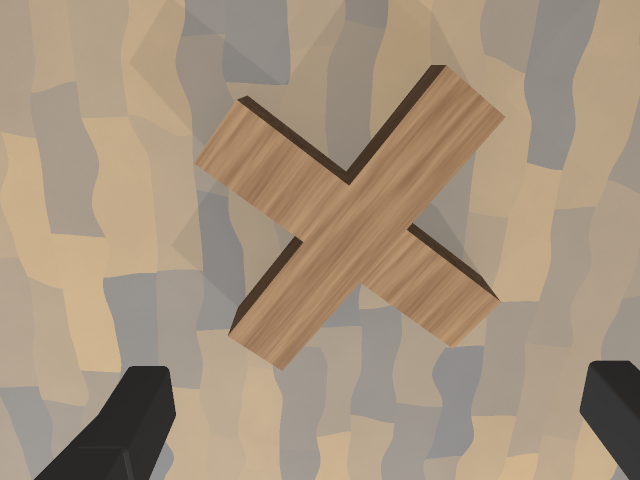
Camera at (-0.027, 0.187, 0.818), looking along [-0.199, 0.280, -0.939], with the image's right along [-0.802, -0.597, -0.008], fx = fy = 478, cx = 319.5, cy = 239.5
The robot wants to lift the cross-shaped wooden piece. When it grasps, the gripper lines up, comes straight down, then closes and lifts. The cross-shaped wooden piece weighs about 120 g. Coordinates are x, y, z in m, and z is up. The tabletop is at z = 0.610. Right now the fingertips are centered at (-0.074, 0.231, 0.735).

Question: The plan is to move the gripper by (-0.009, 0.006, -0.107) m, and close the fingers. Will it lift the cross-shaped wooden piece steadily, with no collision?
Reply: Yes.
